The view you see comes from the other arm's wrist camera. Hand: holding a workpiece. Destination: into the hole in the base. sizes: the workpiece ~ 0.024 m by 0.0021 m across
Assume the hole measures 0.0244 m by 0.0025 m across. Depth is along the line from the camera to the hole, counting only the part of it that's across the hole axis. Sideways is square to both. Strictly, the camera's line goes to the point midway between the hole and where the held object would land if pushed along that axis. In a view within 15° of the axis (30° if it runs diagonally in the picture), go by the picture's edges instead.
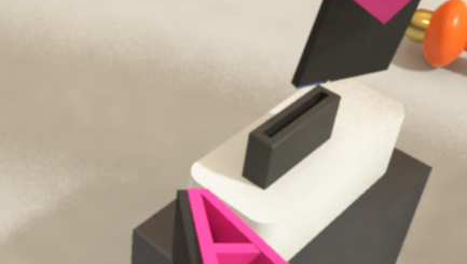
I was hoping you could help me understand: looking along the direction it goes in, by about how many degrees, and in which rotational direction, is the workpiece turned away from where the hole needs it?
18° clockwise

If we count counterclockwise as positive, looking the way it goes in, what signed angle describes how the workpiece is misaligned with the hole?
-18°

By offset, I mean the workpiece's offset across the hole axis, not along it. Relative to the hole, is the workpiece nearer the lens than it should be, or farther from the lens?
Nearer

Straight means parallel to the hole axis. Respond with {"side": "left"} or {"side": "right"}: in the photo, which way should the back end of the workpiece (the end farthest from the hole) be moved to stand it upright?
{"side": "left"}

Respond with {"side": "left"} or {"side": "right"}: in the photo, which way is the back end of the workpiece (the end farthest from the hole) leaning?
{"side": "right"}

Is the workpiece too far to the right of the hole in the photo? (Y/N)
Y

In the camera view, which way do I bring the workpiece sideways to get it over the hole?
To the left

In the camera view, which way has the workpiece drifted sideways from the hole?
To the right
